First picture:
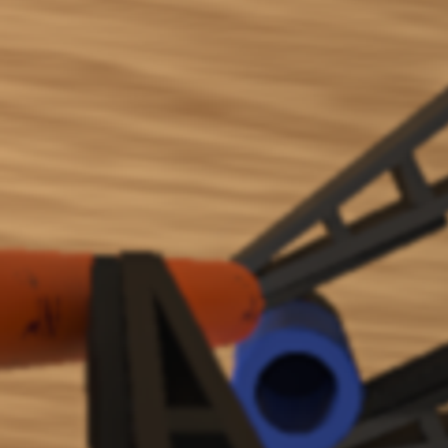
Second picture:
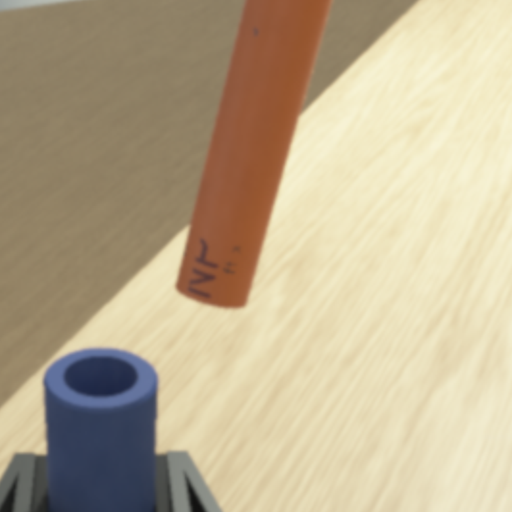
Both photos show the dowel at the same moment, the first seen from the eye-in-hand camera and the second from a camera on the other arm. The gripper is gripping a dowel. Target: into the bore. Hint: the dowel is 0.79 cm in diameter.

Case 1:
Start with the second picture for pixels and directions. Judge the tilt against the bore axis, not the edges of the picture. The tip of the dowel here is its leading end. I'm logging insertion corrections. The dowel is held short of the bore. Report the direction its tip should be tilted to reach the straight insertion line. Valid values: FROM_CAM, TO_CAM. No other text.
FROM_CAM
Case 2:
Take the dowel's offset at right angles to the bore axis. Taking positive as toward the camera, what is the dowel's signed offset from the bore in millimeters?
-3.1 mm
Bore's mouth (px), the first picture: [296, 393]
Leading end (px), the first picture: [220, 303]
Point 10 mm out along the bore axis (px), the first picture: [299, 412]
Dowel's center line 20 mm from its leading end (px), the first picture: [152, 305]
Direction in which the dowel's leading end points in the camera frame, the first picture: [0.34, 0.05, 0.94]
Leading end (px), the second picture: [210, 294]
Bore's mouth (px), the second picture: [100, 375]
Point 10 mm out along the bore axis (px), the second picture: [100, 294]
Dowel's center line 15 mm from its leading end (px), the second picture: [247, 154]
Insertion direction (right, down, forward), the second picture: [-0.01, 0.82, 0.57]
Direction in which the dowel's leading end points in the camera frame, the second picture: [-0.21, 0.89, 0.39]
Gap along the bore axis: 8.6 mm
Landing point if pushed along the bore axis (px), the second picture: [206, 363]
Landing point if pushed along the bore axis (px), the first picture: [222, 292]
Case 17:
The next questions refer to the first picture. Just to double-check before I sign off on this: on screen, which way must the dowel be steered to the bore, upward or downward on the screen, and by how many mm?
Downward, 9.6 mm
